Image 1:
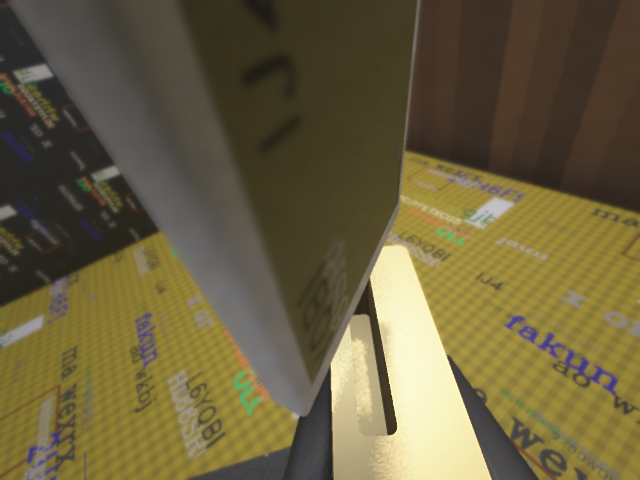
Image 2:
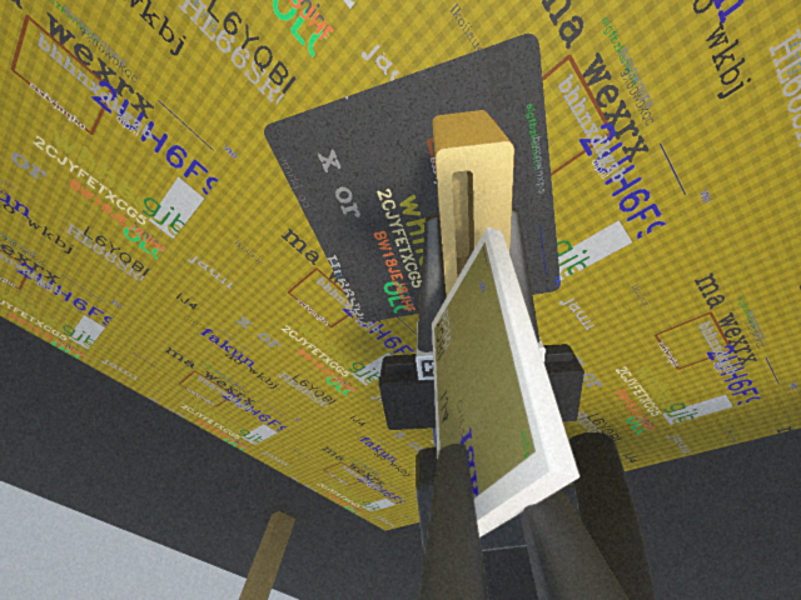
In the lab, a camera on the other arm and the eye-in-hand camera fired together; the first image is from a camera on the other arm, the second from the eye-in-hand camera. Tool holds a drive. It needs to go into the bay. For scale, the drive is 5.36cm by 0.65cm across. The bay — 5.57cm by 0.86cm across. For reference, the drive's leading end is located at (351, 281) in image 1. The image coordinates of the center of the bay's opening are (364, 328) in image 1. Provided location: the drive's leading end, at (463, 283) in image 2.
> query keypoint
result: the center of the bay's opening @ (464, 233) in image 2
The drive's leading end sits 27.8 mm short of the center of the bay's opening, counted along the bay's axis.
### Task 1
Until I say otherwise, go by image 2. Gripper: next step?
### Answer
Tilt the drive's tail end 7° nearer to the camera, pivoting on its tip. Roll it 26° anticlockwise, as seen from its tail end. Shift the drive 4.1 mm to the right and 7.7 mm nearer to the camera. Then slide it straight in.
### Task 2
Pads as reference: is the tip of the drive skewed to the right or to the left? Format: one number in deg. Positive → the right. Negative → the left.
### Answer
2
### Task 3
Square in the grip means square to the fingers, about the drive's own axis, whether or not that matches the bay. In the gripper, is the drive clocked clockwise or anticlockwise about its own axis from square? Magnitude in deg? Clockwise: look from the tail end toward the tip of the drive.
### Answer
26° clockwise
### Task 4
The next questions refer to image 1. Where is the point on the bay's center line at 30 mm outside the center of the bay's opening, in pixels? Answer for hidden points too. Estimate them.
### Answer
(361, 248)
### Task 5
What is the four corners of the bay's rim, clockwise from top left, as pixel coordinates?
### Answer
(344, 265), (367, 263), (399, 434), (359, 437)
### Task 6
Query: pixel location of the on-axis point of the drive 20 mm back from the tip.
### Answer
(347, 208)
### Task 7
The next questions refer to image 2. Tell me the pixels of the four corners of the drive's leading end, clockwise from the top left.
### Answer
(487, 226), (503, 231), (444, 328), (431, 324)
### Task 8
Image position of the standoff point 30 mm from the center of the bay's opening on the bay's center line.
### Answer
(471, 268)
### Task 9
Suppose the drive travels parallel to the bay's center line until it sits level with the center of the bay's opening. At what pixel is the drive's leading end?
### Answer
(458, 250)
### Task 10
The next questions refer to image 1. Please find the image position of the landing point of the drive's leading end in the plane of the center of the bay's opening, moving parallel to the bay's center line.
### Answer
(356, 354)
